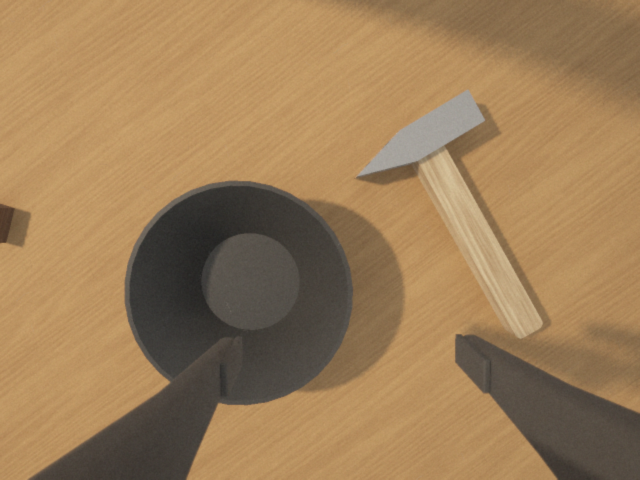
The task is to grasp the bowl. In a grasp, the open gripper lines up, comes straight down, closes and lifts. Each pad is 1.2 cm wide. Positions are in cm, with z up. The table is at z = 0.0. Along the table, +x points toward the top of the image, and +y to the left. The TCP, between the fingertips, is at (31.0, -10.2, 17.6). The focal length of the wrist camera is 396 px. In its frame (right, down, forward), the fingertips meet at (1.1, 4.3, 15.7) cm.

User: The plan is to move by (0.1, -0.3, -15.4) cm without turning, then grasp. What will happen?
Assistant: It swings in the fingers, since they grip too far from its center of mass.

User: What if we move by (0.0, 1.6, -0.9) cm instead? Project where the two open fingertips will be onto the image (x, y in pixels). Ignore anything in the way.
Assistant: (206, 343) and (408, 340)

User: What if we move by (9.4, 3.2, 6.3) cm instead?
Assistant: (33, 32) and (423, 31)

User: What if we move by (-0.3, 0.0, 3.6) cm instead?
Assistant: (220, 401) and (496, 398)

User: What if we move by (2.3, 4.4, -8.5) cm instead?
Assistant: (193, 263) and (333, 262)

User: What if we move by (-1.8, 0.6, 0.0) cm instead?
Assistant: (227, 394) and (437, 391)

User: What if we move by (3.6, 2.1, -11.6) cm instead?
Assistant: (242, 237) and (366, 236)

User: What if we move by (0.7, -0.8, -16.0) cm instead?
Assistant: (288, 269) and (394, 268)
